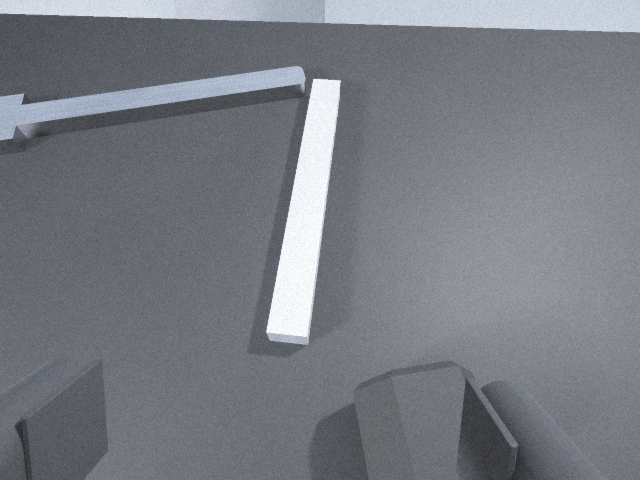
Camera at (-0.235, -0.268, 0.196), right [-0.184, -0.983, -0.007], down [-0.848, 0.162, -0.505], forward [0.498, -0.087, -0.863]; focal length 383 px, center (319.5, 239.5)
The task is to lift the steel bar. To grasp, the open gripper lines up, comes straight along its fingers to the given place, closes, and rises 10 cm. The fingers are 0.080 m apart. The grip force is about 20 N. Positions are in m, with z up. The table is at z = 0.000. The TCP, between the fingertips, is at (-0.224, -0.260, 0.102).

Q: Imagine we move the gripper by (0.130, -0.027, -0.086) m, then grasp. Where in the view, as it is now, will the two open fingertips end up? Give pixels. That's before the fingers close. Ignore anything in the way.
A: (243, 183) and (377, 188)

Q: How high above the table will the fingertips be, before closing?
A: 0.015 m

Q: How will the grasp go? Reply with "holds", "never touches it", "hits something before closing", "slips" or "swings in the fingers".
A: holds

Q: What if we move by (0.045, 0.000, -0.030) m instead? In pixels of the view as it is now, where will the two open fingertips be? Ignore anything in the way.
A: (159, 281) and (386, 291)

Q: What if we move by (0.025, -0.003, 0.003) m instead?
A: (122, 296) and (439, 310)

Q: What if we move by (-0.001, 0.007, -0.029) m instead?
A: (129, 425) and (406, 441)
